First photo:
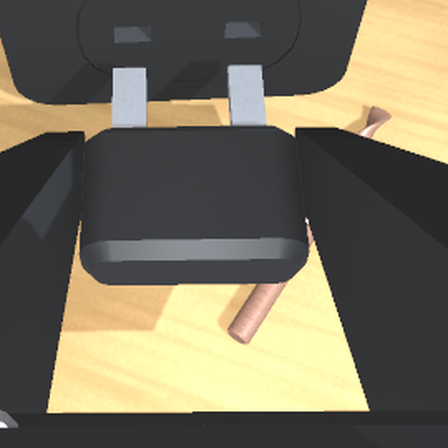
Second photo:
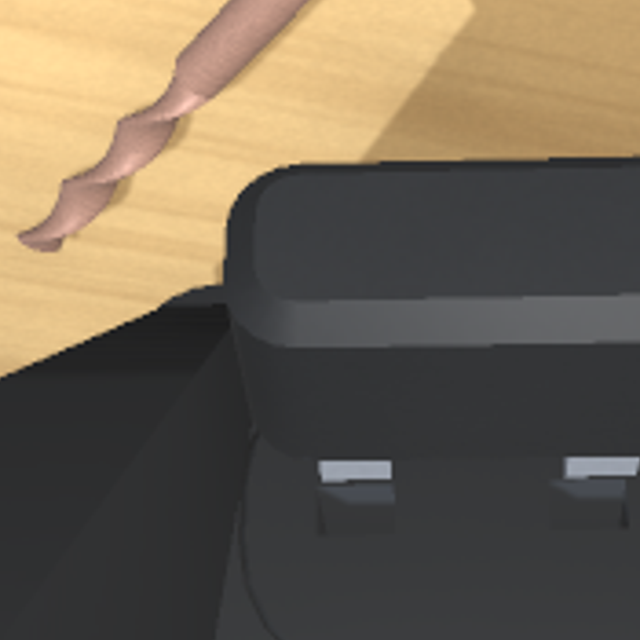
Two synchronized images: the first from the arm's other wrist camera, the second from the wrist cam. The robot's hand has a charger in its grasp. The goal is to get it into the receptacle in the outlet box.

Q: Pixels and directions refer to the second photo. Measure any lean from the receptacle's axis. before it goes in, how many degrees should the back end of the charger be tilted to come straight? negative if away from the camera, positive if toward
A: -2°
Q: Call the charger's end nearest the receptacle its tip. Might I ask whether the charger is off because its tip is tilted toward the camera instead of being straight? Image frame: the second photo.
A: No
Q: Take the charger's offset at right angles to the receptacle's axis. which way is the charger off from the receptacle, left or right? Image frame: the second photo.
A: right
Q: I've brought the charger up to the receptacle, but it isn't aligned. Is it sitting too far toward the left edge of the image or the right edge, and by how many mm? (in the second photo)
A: The right edge, 0.7 mm
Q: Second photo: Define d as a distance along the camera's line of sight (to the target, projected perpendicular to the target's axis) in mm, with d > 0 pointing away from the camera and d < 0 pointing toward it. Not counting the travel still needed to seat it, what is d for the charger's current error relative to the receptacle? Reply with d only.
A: 1.0
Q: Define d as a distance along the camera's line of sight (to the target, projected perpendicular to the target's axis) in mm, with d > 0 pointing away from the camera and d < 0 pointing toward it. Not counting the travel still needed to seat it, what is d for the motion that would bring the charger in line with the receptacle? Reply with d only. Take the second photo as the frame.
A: -1.0
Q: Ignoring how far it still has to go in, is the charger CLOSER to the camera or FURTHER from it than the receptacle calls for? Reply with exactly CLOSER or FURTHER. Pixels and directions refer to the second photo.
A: FURTHER
